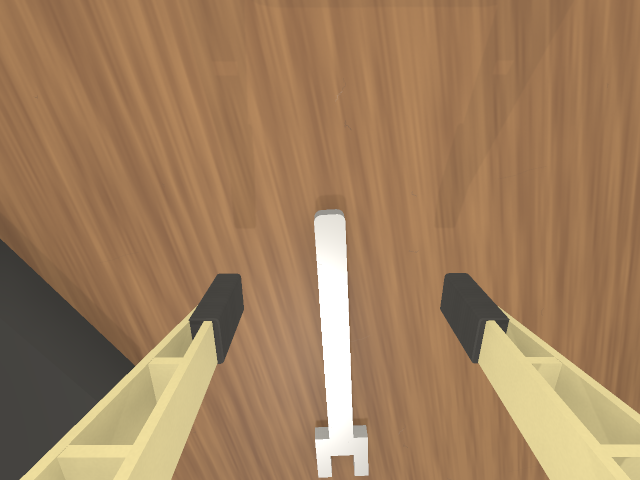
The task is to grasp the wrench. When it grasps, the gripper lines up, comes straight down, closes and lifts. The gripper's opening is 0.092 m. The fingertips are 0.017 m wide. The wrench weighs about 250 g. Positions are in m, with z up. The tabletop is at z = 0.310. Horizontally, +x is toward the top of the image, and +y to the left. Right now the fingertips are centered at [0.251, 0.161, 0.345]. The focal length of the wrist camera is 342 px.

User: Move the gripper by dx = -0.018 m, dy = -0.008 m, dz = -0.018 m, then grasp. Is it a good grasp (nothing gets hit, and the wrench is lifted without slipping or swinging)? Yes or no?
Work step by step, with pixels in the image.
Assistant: Open fingertips: [268, 306] and [442, 305]
Their height above the table: 0.017 m
Way in: clear.
Between the pads: nothing. They close 0.008 m short of it.
Answer: No
